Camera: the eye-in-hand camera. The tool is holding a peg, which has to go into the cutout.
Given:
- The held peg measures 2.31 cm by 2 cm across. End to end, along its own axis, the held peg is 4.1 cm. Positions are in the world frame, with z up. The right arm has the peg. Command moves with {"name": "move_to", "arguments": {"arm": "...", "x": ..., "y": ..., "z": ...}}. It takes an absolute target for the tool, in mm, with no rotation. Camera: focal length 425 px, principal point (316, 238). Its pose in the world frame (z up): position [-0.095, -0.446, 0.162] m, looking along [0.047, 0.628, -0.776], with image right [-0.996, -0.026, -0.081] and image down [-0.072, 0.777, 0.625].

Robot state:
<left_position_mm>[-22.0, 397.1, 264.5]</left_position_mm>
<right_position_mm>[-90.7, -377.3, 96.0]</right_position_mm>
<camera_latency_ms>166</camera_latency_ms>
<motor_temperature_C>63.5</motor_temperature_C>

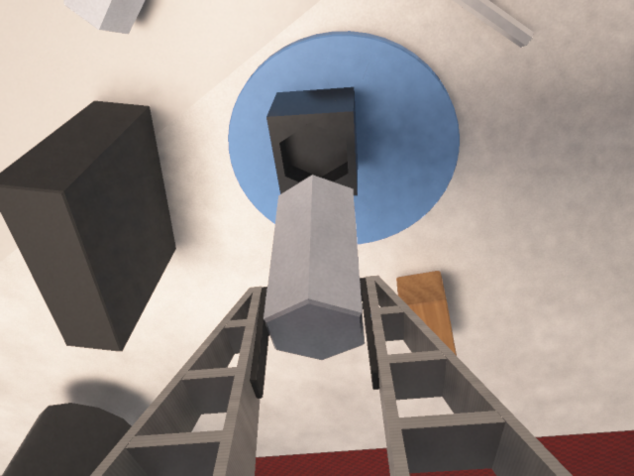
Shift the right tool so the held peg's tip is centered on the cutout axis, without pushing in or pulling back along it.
{"name": "move_to", "arguments": {"arm": "right", "x": -86.5, "y": -372.0, "z": 96.0}}
